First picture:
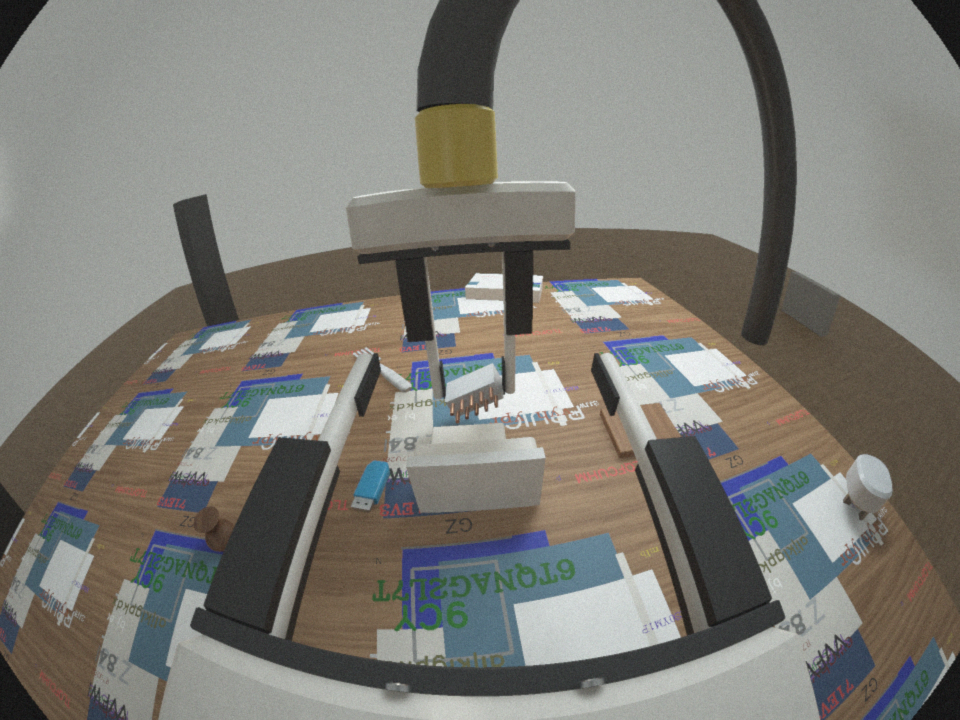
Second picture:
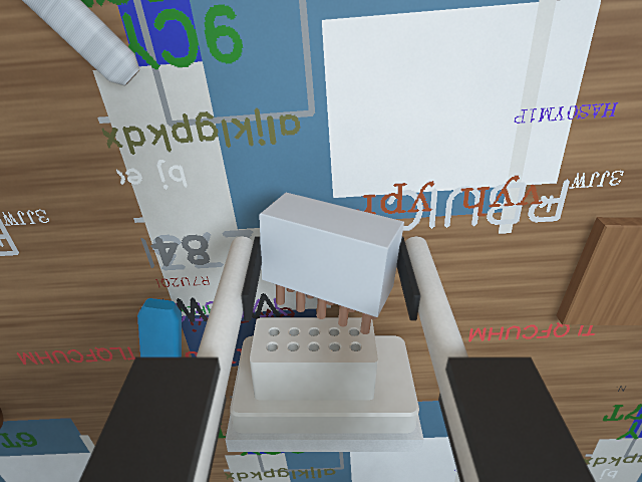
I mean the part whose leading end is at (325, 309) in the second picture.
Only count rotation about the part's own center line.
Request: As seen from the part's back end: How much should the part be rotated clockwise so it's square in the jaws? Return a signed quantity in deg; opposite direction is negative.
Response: -24.4
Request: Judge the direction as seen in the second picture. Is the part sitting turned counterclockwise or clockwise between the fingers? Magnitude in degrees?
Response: clockwise, 24.4°
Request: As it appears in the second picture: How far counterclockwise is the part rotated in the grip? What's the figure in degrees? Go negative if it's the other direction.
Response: -24.4
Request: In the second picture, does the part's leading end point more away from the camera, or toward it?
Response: away
